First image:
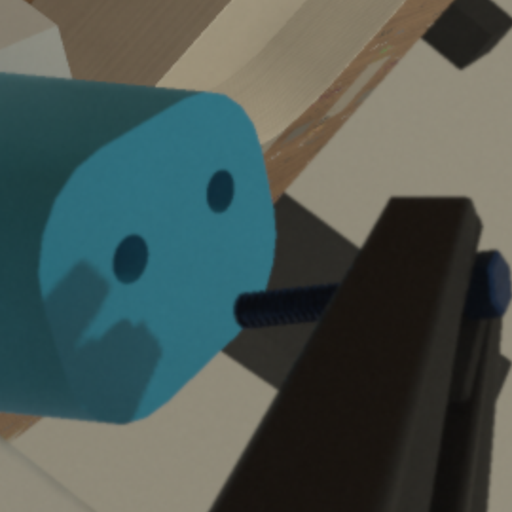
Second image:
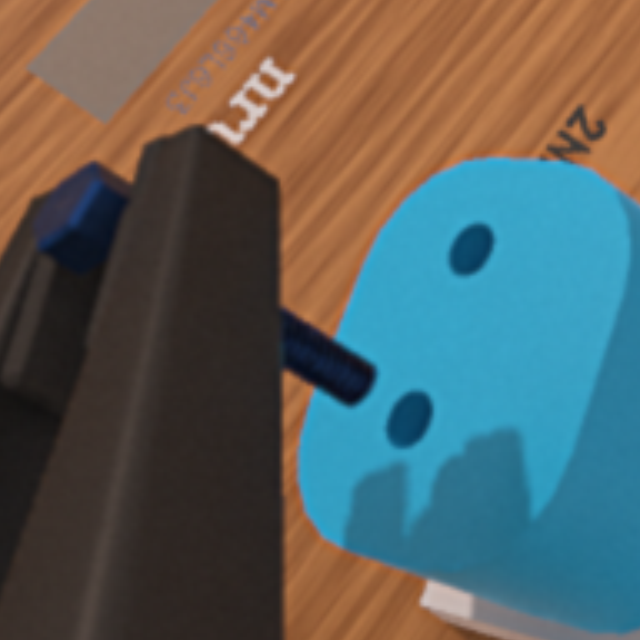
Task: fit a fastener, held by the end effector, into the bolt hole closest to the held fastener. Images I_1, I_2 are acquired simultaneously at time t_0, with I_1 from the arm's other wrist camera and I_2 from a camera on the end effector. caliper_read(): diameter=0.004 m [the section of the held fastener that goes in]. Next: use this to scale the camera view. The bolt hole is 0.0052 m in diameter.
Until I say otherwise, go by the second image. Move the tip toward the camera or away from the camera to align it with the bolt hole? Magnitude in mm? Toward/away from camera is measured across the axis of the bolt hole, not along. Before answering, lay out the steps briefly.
The second image: tip at x=360, y=386, bolt hole at x=409, y=419
The first image: tip at x=243, y=311, bolt hole at x=130, y=259
Let g be the gap along the axis, d the offset away from the second image's camera, and s the offset downward in the second image
s ≈ -0.8 mm
In the second image it looks 4.5 mm out along the axis: 0.73 g + 0.69 d = 4.5
In the first image it looks 10.5 mm out along the axis: 0.82 g - 0.25 d - 0.52 s = 10.5
Solving: g = 10.8 mm, d = -4.9 mm
Final answer: 4.9 mm away

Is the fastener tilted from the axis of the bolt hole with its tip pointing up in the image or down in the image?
Down

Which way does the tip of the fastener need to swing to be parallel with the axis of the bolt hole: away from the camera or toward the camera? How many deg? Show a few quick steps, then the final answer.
If it were straight, the fastener would be seen about 49° from end-on
It's seen about 59° from end-on
Its back end leans 59 - 49 = 10° away from the camera, so its tip points toward the camera
Final answer: 10° away

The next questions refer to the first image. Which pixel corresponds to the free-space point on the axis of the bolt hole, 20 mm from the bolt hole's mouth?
x=321, y=278

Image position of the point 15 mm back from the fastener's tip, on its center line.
x=386, y=295

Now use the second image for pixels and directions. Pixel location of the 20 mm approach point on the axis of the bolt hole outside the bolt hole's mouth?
x=232, y=338

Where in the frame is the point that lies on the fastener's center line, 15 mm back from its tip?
x=207, y=291

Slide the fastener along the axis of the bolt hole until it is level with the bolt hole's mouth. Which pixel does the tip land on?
x=451, y=428

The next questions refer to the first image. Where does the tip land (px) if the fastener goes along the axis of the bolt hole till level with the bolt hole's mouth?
x=141, y=300
